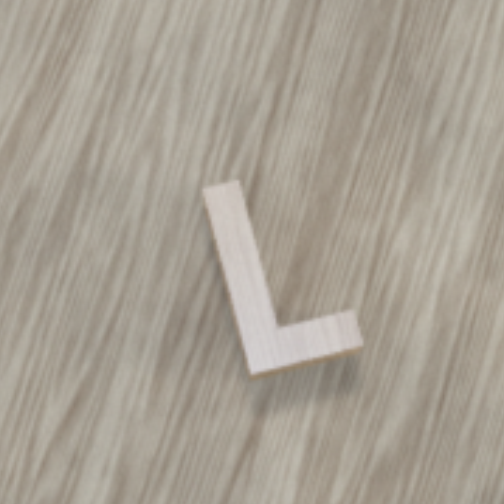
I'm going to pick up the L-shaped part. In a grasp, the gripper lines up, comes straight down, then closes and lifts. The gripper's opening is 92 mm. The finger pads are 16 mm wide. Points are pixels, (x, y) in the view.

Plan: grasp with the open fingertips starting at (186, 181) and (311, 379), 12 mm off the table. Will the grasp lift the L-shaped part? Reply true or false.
true
